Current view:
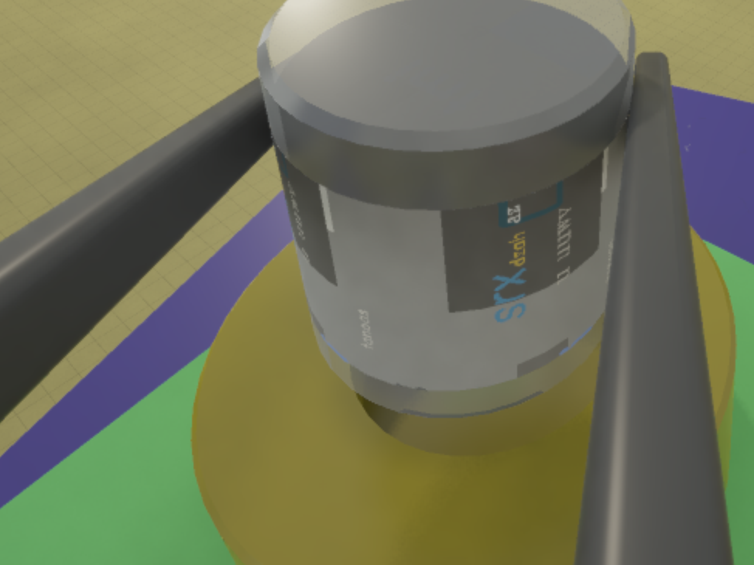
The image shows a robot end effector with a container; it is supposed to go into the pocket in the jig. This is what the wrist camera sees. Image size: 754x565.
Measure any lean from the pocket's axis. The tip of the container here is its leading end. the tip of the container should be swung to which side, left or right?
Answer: right
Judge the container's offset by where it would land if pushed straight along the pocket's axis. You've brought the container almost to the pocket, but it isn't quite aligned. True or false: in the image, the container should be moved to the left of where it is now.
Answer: False
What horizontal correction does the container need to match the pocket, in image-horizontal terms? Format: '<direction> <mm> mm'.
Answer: right 2.9 mm
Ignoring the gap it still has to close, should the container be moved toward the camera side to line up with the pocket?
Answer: No
